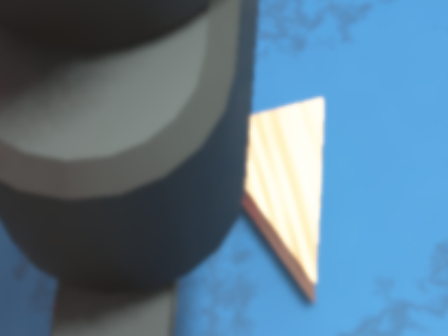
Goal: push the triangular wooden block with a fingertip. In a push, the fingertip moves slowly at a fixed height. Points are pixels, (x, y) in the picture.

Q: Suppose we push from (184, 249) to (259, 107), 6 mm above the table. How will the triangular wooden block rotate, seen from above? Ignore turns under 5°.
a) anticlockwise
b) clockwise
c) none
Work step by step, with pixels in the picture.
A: In the picture, it goes mostly up.
The center of mass is at (280, 180).
The push's line passes left of the center of mass.
Pushing up, left of the center of mass, turns it clockwise.
Answer: b
